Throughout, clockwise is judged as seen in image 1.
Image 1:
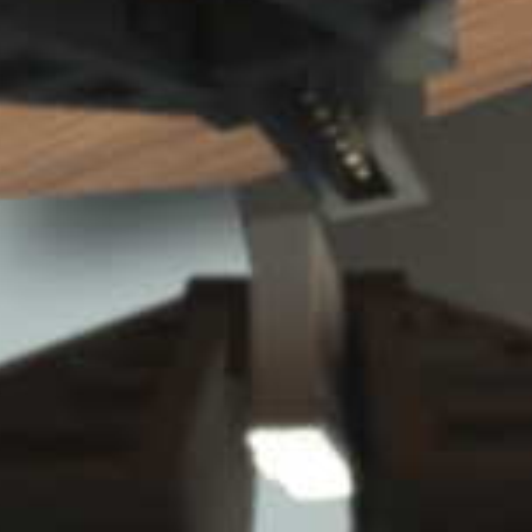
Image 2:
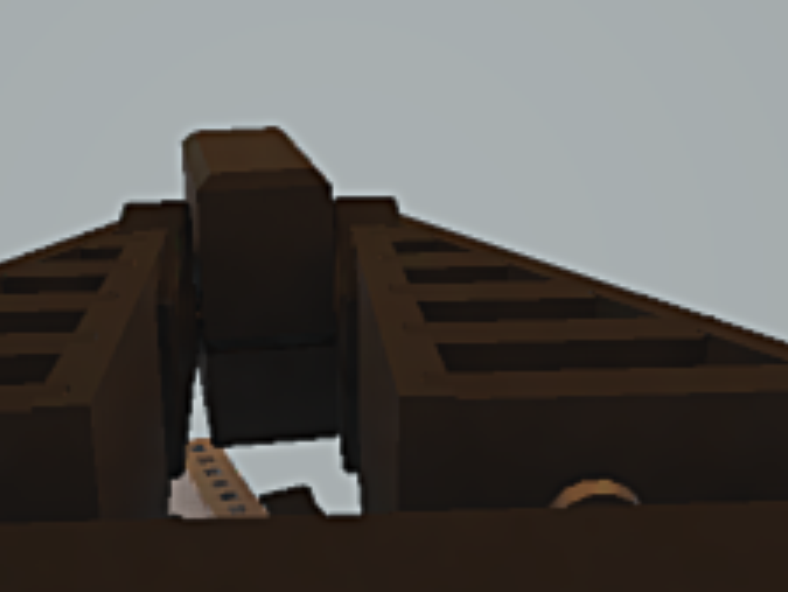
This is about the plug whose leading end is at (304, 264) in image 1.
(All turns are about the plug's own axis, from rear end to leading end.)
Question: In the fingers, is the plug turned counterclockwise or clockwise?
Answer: counterclockwise
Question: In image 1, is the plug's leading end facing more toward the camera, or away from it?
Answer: away
